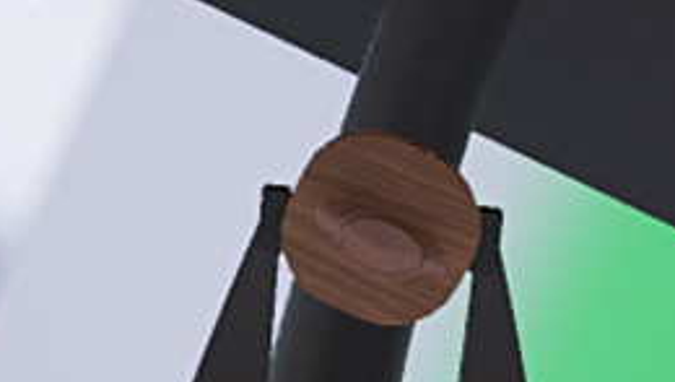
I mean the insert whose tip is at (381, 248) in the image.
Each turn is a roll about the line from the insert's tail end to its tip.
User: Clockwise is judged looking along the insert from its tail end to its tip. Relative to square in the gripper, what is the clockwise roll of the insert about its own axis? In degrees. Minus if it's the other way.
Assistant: -19
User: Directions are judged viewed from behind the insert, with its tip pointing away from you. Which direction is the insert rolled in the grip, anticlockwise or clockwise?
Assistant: anticlockwise
